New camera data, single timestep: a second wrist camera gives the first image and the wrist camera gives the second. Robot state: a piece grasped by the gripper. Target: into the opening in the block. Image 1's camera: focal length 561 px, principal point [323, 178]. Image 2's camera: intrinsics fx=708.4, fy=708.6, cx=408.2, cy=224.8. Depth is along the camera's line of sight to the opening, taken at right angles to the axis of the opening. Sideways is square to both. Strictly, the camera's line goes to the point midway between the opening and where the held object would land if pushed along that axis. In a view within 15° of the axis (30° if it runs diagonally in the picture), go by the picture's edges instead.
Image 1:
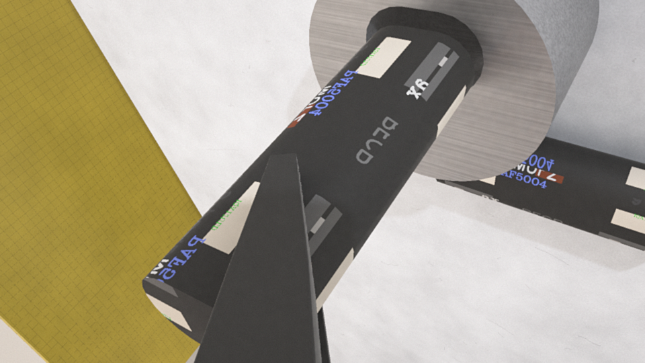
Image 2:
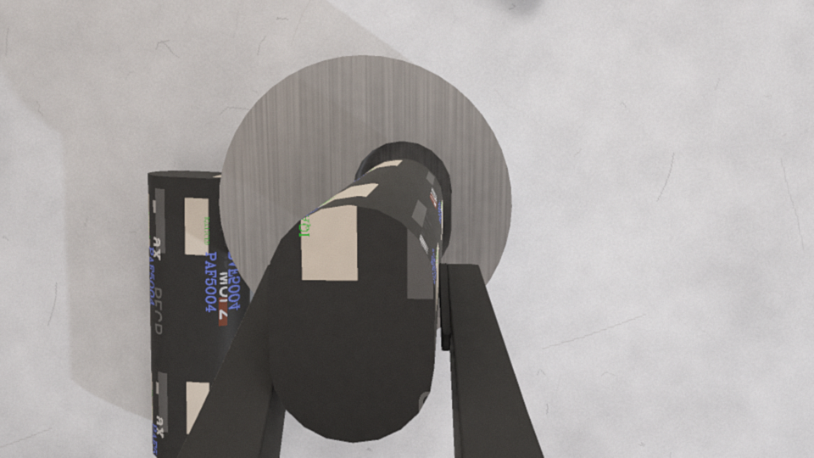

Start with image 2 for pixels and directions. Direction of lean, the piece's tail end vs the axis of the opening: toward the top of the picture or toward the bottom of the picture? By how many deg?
0°
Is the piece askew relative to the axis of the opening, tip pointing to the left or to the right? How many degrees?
0°
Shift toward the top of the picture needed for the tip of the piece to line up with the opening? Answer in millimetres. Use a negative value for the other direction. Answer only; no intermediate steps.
+2.3
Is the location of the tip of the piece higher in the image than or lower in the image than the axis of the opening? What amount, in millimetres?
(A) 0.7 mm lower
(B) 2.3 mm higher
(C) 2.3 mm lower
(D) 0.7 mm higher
C
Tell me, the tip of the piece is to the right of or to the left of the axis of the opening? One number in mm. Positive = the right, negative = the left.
-0.1
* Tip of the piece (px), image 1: [419, 63]
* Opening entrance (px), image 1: [421, 51]
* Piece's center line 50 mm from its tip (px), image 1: [341, 159]
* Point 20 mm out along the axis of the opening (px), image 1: [394, 84]
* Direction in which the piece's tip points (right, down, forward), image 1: [0.52, -0.65, 0.56]
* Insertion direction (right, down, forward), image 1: [0.52, -0.64, 0.56]
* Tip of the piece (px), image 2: [400, 220]
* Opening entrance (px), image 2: [402, 209]
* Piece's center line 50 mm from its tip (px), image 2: [385, 252]
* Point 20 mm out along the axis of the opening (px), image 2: [398, 219]
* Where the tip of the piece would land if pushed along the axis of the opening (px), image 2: [402, 217]
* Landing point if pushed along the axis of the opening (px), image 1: [428, 53]
